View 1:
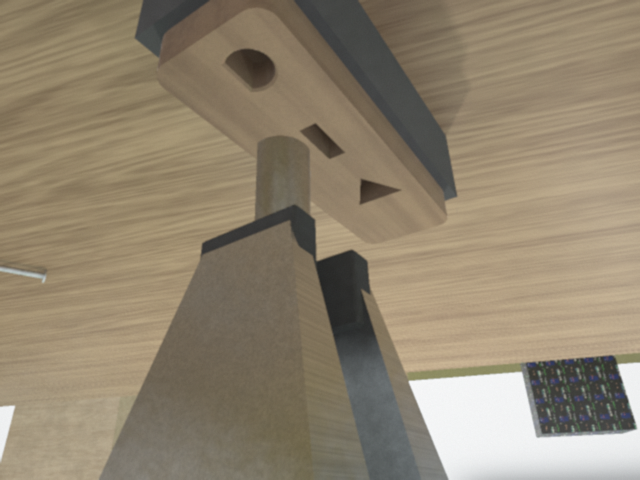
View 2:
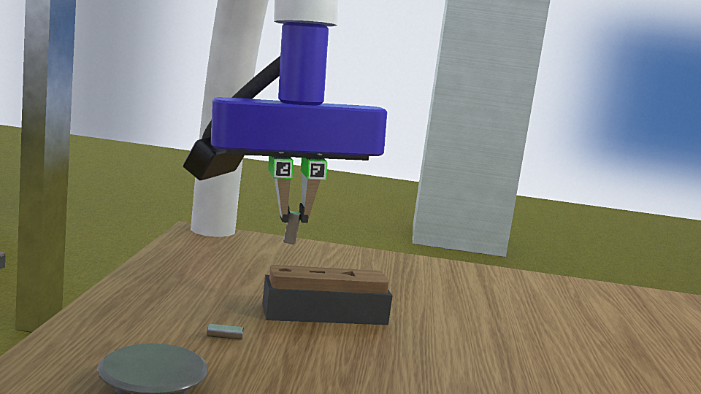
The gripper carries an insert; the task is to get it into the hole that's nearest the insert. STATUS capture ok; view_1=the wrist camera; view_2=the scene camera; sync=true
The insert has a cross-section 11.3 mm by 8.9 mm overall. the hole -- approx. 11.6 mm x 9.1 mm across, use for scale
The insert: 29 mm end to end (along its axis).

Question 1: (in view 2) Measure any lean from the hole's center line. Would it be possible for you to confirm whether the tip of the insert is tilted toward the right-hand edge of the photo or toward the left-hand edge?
It is tilted toward the left-hand edge.

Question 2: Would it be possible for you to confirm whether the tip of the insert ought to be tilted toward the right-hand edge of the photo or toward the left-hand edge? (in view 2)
It ought to be tilted toward the right-hand edge.

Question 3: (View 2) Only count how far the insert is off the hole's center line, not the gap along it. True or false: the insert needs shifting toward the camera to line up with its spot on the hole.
True

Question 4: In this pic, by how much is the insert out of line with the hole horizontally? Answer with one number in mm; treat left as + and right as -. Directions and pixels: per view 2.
-1.4 mm

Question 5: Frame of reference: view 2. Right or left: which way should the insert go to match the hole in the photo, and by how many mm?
Left, 1.4 mm

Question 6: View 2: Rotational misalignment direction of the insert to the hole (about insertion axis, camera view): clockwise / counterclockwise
clockwise

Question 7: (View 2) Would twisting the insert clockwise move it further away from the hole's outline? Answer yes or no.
Yes

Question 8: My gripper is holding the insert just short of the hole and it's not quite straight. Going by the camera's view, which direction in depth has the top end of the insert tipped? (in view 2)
Toward the camera

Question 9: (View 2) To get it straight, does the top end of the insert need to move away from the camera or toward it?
Away

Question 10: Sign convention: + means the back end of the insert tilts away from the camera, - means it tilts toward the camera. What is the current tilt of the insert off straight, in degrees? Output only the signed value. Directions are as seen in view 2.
-3
